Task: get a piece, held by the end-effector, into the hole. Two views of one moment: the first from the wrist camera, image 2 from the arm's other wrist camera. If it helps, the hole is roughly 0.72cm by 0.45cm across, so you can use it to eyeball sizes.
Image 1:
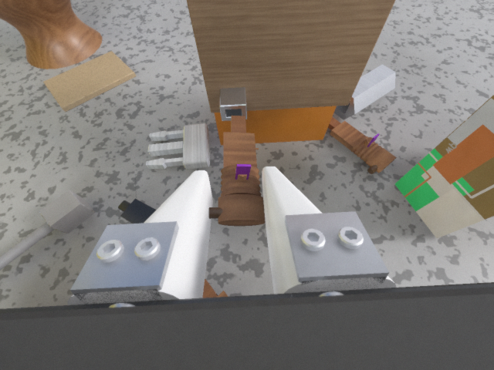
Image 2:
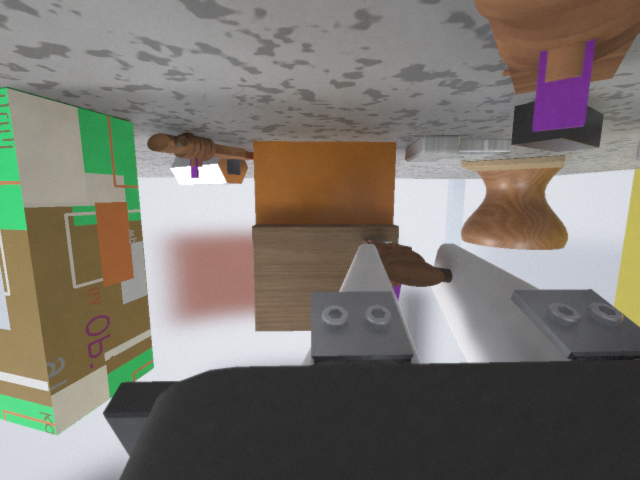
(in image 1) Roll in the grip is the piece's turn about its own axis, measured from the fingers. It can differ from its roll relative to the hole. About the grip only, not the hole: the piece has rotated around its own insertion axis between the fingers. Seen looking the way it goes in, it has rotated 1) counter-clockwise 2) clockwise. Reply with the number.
2

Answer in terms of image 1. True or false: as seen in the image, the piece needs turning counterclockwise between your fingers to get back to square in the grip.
True

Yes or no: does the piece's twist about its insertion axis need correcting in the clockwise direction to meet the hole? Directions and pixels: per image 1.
No

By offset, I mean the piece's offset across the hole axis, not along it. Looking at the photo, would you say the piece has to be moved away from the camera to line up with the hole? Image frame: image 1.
No

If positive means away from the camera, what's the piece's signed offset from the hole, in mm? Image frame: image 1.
+3.1 mm

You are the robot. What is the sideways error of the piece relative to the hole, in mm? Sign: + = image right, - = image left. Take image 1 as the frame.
+1.9 mm

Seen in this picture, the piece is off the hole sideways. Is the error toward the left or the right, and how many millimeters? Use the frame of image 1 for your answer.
Toward the right, 1.9 mm

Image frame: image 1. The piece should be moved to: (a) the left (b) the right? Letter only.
a
